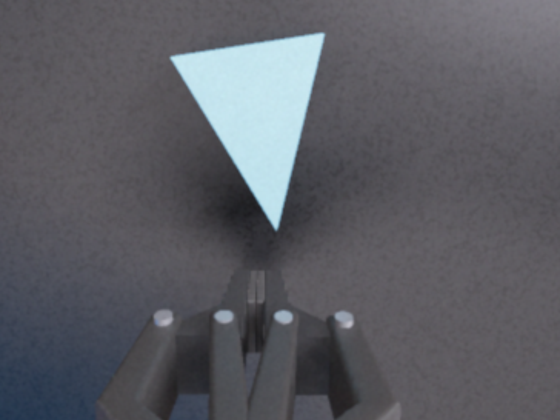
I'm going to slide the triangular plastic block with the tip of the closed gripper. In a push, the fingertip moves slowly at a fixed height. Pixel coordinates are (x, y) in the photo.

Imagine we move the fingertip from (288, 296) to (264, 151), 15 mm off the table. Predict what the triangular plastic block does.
It slides along with almost no turn.
